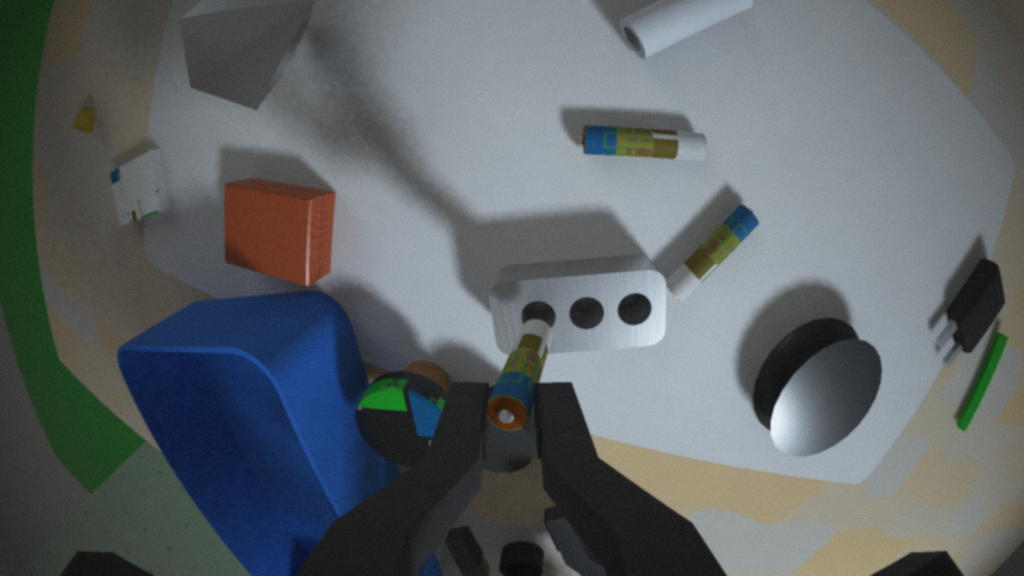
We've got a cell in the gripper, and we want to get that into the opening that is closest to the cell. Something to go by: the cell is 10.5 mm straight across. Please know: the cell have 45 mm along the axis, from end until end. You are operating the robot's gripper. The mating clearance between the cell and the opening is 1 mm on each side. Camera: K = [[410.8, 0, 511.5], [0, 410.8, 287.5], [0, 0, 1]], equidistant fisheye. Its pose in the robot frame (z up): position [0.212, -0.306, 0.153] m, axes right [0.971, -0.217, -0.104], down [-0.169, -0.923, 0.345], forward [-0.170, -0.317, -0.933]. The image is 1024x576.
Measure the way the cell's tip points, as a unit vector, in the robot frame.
[0.11, -0.03, -0.99]
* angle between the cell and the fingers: 12°
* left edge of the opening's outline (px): (520, 315)
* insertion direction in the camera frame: [0.10, -0.34, 0.93]
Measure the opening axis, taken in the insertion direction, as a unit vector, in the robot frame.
[0.00, 0.00, -1.00]
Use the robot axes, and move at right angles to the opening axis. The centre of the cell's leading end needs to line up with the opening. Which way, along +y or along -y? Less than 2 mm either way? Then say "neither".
neither
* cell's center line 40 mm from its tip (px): (510, 404)
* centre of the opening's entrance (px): (538, 317)
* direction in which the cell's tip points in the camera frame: [0.21, -0.33, 0.92]
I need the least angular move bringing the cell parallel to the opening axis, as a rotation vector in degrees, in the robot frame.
[2, 6, 0]
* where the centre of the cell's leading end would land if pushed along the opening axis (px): (538, 317)
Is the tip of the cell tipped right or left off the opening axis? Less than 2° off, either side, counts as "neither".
right
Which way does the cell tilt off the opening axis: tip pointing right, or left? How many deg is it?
right, 6°
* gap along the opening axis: 12 mm
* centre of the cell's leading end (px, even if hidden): (536, 333)
